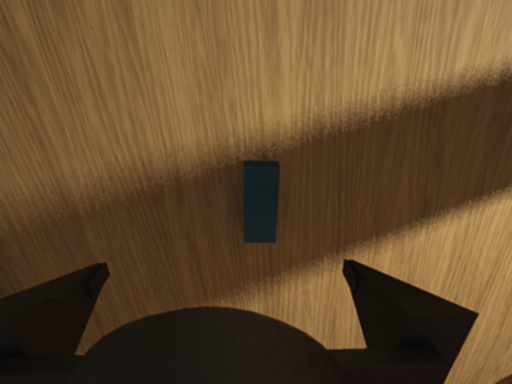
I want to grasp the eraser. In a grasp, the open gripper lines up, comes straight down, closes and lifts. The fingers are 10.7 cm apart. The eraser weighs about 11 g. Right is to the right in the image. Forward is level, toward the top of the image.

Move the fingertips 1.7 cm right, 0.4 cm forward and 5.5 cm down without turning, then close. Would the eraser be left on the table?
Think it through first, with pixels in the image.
Open fingertips: [175, 204] and [341, 203]
Their height above the table: 0.7 cm
Way in: clear.
The fingers overlap it by 0.5 cm from their tips.
Width at the pads: 2.1 cm
Once gripped, the pads press on it head-on.
Weight: about 11 g
Center of mass: [260, 203], 0.0 cm horizontally from the middle of where it's gripped
The pads can hold that.
Answer: No

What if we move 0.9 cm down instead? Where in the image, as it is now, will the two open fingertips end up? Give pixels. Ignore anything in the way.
[117, 254] and [336, 252]

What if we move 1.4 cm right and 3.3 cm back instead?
[152, 318] and [360, 314]
